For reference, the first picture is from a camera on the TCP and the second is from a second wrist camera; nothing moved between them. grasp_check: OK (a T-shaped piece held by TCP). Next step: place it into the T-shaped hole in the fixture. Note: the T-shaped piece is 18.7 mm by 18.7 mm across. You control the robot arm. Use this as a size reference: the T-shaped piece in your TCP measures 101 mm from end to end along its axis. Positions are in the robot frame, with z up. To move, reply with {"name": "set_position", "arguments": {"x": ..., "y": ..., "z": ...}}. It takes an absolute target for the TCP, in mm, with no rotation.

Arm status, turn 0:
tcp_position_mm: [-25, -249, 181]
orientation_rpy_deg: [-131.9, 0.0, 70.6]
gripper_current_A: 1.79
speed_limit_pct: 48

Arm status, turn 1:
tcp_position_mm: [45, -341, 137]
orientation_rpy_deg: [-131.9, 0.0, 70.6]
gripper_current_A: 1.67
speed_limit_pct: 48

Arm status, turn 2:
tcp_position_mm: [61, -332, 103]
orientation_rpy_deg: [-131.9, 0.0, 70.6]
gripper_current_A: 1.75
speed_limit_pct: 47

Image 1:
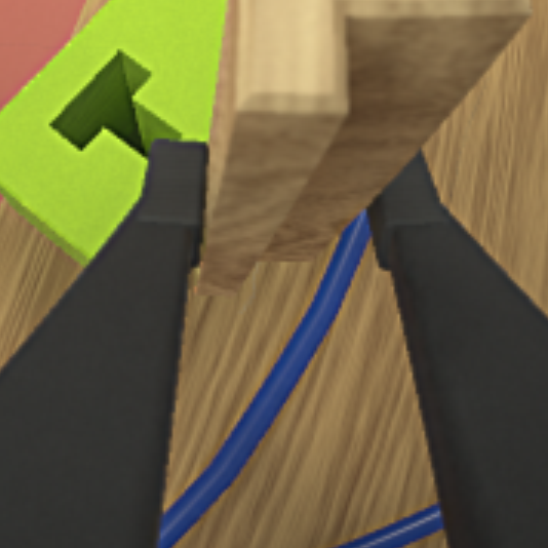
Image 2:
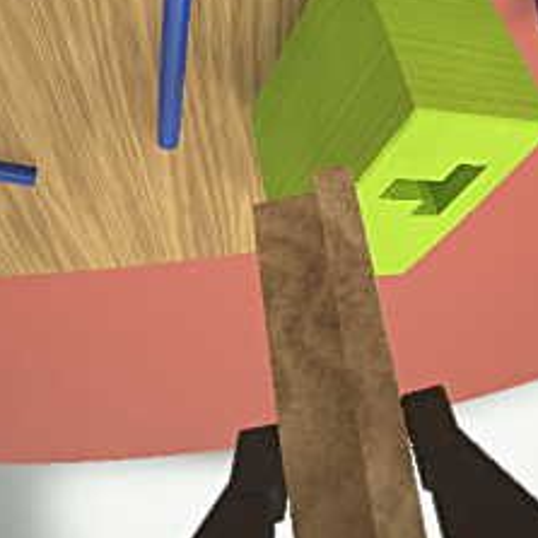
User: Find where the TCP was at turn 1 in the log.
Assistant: [45, -341, 137]
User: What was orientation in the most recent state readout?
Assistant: [-131.9, 0.0, 70.6]
